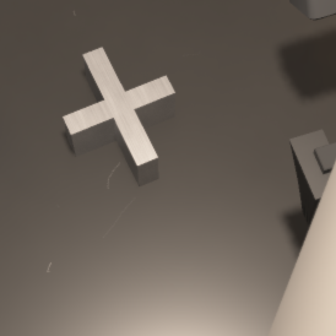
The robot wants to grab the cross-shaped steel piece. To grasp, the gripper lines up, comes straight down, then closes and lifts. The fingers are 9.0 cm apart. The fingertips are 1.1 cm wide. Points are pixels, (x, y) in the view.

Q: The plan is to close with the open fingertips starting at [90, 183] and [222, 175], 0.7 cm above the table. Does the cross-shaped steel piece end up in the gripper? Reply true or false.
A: false
